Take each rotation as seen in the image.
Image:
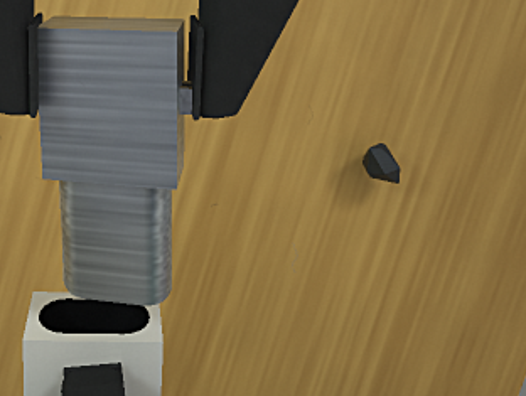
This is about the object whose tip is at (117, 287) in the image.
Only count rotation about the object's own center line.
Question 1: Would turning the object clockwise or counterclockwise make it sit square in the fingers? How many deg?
Counterclockwise, 12°

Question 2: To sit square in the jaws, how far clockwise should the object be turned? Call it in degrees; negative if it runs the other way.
-12
